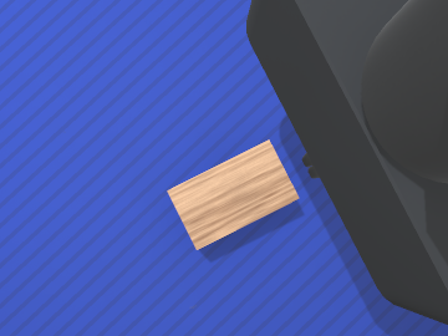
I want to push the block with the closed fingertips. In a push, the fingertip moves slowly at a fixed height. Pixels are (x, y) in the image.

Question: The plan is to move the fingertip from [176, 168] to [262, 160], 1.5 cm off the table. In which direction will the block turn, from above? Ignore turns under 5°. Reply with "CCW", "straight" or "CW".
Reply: CW
